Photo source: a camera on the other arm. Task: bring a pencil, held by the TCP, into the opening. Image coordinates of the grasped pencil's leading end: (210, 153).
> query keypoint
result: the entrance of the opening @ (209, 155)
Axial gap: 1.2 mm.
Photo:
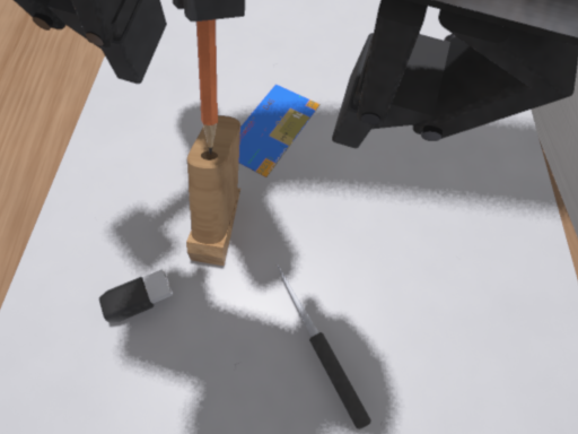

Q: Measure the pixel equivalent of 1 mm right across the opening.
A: 1.8
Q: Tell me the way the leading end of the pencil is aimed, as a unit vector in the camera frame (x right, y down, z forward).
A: [-0.03, 0.73, 0.68]
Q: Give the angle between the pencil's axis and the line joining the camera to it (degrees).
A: 56°
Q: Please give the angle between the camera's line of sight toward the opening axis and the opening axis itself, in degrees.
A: 58°
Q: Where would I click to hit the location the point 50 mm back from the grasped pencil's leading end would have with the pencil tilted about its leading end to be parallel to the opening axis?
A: (209, 62)
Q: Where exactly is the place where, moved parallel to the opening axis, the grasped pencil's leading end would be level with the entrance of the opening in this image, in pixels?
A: (210, 155)
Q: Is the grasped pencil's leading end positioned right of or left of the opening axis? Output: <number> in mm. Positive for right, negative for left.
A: 1
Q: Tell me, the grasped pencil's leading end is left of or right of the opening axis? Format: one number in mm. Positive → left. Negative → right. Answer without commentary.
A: -1
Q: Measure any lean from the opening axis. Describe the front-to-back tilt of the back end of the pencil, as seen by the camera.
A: Leaning toward the camera
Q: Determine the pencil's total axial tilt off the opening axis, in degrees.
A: 3°
